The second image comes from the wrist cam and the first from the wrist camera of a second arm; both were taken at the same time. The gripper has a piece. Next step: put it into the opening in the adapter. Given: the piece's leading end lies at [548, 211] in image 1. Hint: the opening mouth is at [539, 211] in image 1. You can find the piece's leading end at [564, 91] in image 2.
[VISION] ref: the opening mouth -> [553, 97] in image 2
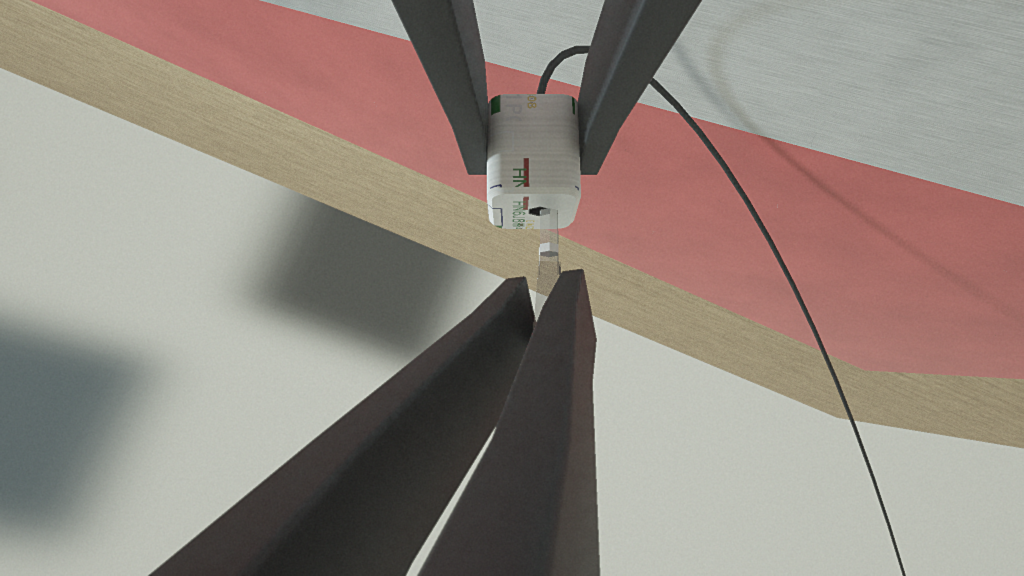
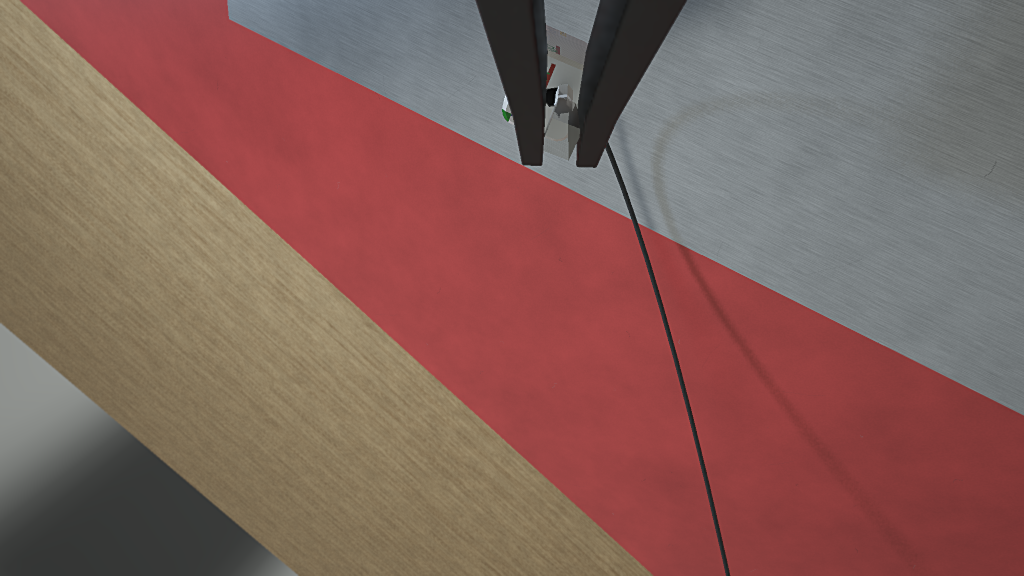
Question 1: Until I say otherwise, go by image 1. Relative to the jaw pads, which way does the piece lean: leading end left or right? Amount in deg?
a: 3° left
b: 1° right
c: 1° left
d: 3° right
d
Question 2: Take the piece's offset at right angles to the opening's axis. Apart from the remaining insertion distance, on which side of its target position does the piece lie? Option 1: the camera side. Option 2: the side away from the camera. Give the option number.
1
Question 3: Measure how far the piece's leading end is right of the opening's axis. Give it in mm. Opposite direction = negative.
2.7
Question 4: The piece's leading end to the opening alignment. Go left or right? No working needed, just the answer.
Left
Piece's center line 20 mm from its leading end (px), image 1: [548, 280]
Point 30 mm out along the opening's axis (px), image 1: [540, 313]
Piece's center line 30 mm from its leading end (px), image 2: [561, 128]
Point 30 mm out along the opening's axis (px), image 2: [550, 134]
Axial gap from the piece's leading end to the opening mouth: 1.7 mm
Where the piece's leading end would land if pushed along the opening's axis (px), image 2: [564, 89]
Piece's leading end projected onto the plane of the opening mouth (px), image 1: [548, 206]
